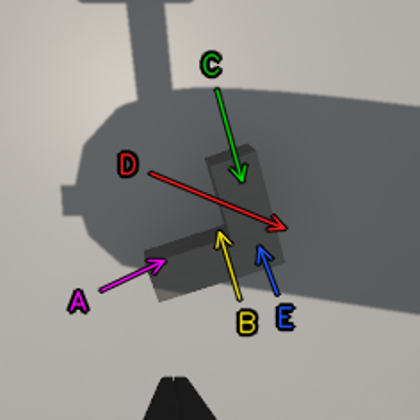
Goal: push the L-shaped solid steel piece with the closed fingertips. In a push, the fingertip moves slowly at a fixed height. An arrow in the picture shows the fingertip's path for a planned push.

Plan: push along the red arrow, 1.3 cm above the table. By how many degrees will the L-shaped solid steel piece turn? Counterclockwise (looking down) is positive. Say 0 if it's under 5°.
-54
